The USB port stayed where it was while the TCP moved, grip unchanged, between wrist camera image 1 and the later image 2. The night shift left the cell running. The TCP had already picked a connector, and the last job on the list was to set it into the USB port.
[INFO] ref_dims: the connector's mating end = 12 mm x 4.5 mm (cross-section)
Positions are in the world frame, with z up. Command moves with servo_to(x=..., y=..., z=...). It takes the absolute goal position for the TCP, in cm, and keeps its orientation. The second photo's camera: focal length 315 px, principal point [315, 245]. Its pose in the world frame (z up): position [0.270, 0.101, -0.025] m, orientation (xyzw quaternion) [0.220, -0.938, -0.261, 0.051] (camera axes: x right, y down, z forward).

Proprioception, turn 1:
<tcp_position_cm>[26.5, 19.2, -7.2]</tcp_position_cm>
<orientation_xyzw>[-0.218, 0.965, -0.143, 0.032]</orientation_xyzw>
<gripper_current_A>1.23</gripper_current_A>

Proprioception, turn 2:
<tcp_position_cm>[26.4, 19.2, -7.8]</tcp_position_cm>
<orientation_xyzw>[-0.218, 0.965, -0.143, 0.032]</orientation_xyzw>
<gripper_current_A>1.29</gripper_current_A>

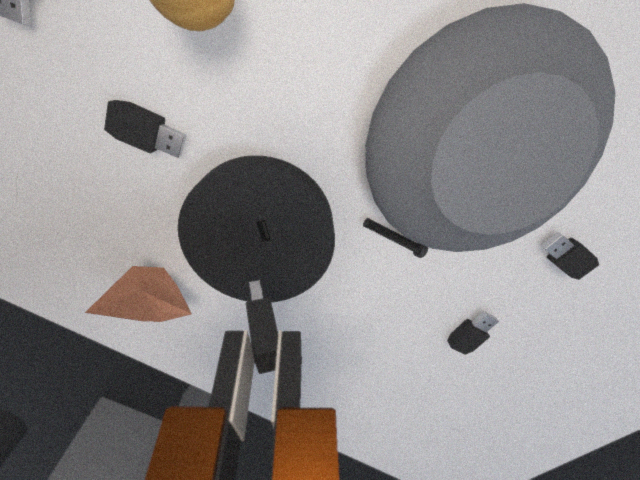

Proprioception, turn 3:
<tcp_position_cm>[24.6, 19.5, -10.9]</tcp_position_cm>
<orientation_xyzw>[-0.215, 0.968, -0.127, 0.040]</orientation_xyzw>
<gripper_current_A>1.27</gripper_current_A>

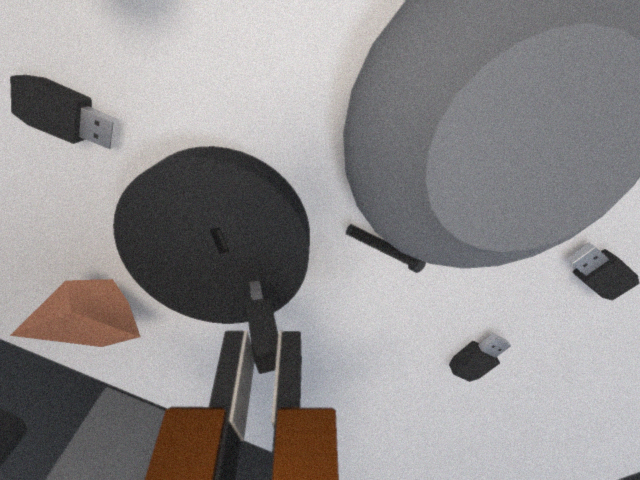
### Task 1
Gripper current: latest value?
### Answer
1.27 A
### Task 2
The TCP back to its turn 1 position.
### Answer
servo_to(x=26.5, y=19.2, z=-7.2)
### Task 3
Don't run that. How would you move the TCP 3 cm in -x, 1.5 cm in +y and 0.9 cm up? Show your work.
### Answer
Now at [24.6, 19.5, -10.9]
Move by [-3.0, 1.5, 0.9]
x: 24.6 - 3.0 = 21.6
y: 19.5 + 1.5 = 21.0
z: -10.9 + 0.9 = -10.0
So: servo_to(x=21.6, y=21.0, z=-10.0)
